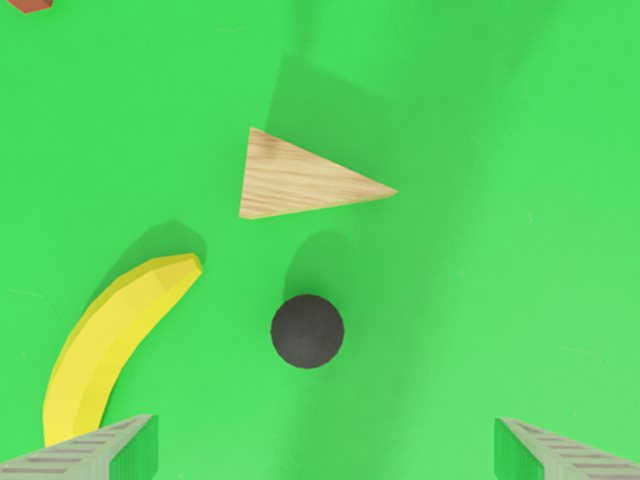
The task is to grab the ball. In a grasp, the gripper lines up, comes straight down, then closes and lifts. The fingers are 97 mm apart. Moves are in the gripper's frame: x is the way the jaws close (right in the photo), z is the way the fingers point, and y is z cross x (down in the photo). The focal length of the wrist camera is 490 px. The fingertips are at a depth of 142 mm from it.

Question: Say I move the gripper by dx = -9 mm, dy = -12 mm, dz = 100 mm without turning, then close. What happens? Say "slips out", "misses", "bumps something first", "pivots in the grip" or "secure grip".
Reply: secure grip

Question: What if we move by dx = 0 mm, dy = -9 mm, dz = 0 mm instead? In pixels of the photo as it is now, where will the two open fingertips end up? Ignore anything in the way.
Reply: (159, 410) and (493, 413)

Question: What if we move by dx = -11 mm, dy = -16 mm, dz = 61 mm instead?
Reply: (183, 341) and (417, 342)
